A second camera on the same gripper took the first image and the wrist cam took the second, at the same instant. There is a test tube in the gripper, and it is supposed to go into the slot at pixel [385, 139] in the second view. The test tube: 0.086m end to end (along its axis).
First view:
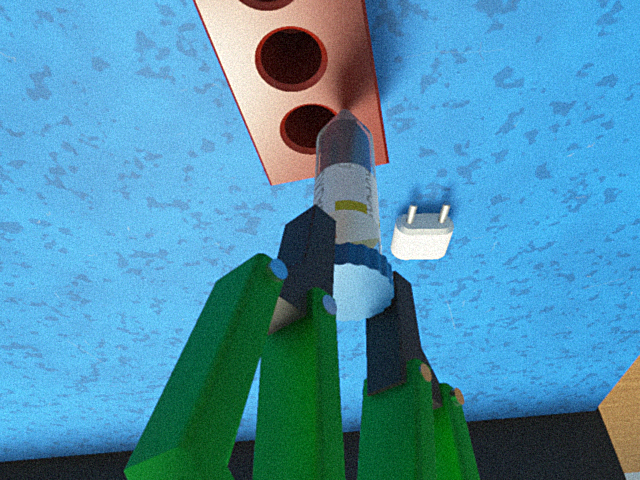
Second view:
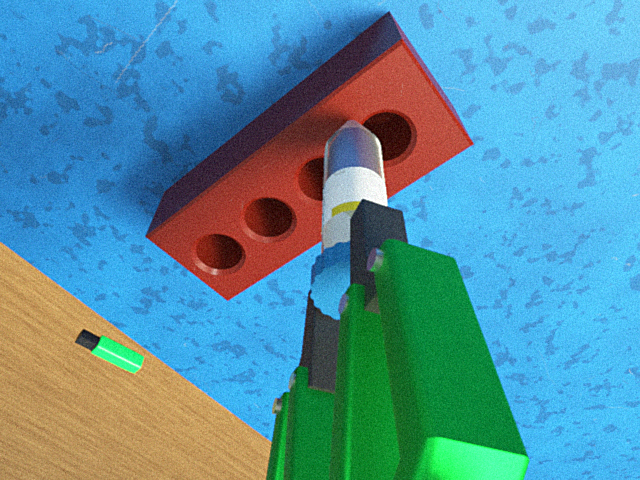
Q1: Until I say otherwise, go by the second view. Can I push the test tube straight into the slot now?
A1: Not yet. Tilt the test tube's rear end 3 degrees to the right and 5 degrees toward the viewer, pivoting on its tip. Move the test tube 11.8 mm to the right and 10.4 mm away from the viewer. Then push it straight in.
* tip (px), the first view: (344, 114)
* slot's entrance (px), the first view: (311, 130)
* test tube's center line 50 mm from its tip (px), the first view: (345, 203)
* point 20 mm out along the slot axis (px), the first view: (313, 164)
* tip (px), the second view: (351, 125)
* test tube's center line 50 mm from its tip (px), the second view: (354, 207)
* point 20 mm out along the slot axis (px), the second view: (391, 164)
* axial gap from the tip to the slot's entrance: 2.6 mm
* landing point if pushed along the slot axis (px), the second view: (351, 122)
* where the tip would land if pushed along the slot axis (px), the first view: (344, 110)
